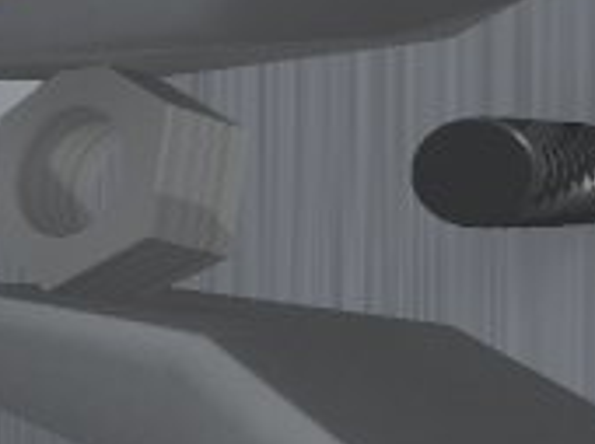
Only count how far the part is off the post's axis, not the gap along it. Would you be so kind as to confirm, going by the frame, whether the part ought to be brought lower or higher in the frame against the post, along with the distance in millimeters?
Higher, 2.0 mm
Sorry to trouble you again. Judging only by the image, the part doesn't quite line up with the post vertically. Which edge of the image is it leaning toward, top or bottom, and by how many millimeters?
Bottom, 2.0 mm
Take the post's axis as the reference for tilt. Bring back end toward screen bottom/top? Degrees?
Toward screen bottom, 11°
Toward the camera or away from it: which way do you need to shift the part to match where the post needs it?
Toward
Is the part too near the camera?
No
